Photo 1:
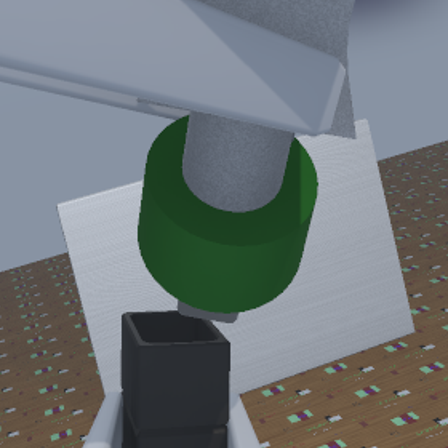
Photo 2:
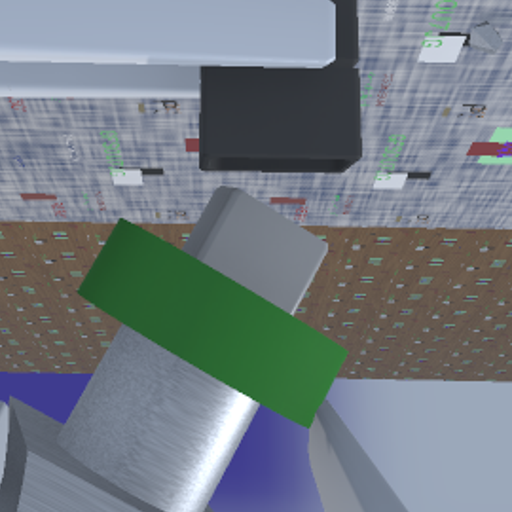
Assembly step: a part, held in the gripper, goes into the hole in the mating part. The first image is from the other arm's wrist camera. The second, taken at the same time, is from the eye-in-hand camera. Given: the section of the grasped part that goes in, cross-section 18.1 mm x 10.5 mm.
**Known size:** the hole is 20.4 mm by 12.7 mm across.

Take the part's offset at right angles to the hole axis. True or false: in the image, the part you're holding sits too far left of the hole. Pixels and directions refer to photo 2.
True
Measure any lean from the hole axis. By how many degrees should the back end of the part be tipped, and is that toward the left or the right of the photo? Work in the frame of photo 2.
29°, toward the right.
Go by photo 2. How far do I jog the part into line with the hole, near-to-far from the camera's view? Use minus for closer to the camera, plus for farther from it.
-6.8 mm
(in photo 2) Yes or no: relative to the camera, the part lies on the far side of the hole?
Yes
